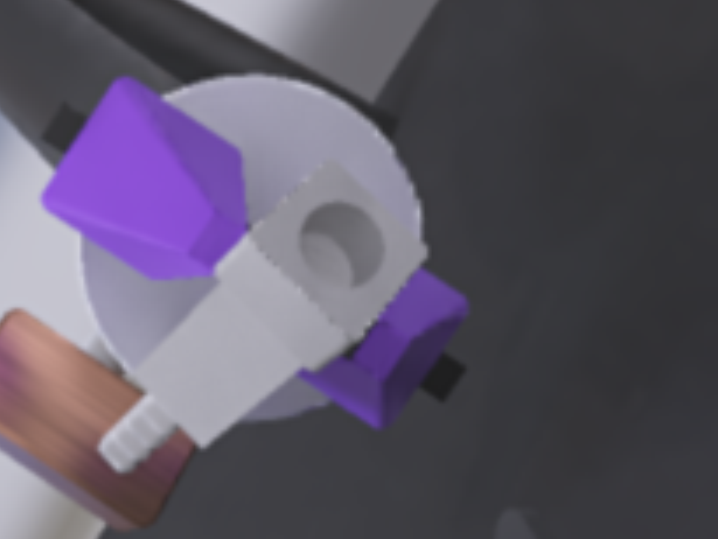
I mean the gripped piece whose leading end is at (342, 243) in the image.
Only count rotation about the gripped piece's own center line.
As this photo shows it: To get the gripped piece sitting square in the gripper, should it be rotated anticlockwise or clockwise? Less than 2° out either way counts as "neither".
Anticlockwise

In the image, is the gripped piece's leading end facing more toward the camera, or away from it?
Toward
